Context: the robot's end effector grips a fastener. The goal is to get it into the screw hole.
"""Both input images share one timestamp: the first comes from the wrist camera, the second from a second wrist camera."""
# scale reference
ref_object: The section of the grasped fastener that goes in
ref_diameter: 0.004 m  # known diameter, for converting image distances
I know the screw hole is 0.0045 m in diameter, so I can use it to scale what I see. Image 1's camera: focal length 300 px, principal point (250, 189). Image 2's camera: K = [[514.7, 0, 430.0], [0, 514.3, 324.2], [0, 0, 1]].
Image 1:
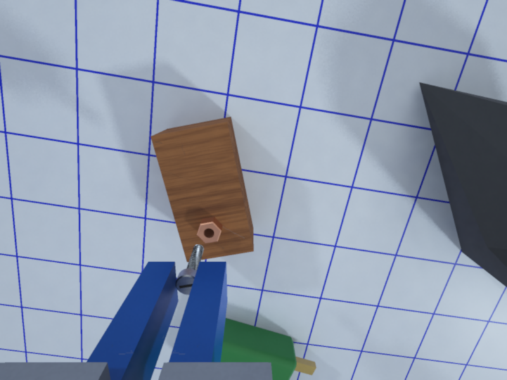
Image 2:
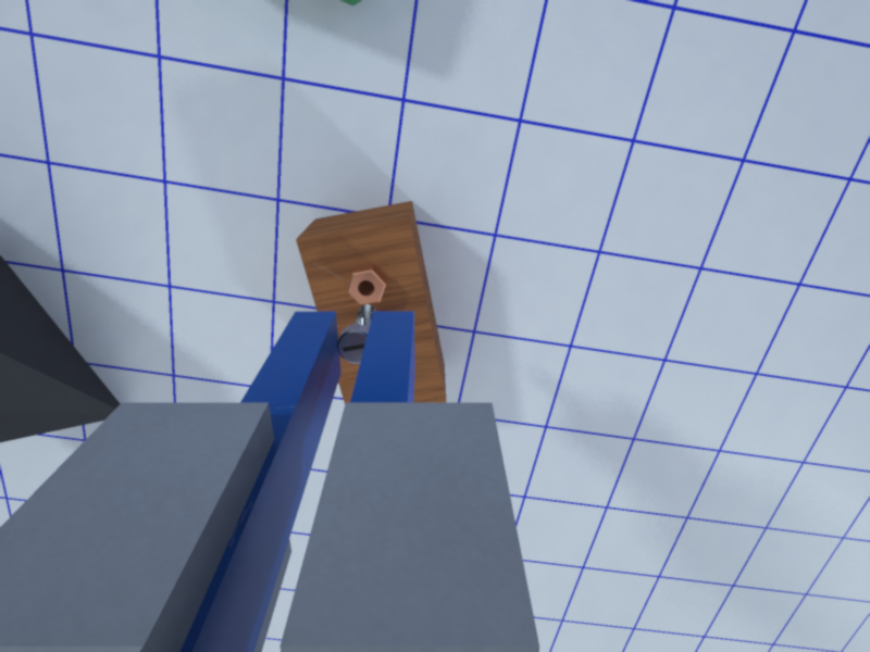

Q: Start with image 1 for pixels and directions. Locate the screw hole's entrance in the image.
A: (208, 233)

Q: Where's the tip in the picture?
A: (198, 248)

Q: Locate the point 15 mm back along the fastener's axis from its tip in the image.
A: (191, 273)

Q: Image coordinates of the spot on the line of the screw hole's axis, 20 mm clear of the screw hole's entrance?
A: (201, 258)

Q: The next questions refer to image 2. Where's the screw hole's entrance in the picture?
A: (366, 288)

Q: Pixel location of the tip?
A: (367, 311)

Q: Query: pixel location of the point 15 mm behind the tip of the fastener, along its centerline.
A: (359, 335)

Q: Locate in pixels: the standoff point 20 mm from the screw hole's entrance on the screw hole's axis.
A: (356, 317)

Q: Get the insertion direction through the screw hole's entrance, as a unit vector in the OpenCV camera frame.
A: [0.00, -0.41, 0.91]

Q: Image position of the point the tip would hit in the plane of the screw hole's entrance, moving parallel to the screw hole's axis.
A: (373, 291)

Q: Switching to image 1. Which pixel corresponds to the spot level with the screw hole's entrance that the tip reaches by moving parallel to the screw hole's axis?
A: (204, 231)

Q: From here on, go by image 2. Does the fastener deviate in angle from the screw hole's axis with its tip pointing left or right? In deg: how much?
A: 1 degree right

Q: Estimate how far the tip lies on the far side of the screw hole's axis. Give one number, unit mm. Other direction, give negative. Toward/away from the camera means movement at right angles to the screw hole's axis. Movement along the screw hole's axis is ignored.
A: 0

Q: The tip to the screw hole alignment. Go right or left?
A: Left

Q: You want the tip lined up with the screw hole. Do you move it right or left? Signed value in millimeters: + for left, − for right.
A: 2

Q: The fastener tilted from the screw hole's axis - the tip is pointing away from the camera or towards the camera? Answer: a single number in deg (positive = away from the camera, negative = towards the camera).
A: 2

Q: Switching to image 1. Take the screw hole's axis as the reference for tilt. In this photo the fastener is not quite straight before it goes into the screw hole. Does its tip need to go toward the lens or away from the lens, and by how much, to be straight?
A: Away from the lens, 2°
